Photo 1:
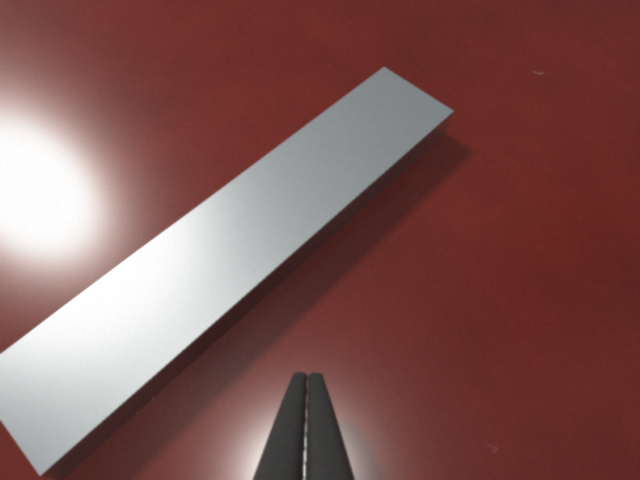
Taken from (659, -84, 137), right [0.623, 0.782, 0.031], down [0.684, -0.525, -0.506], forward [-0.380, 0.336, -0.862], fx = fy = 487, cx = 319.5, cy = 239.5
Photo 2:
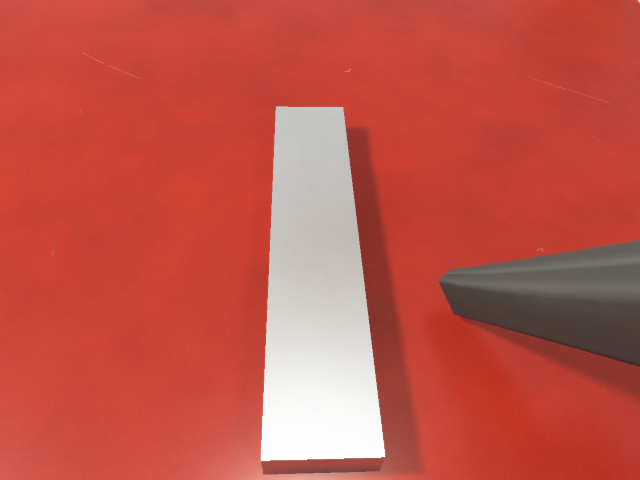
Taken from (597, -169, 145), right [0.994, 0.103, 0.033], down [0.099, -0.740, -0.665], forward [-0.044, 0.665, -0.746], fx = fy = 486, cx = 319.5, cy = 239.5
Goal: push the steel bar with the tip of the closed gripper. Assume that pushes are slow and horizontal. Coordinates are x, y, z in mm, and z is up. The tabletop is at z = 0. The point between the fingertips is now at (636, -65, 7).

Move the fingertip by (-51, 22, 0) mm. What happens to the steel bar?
It slides along with almost no turn.
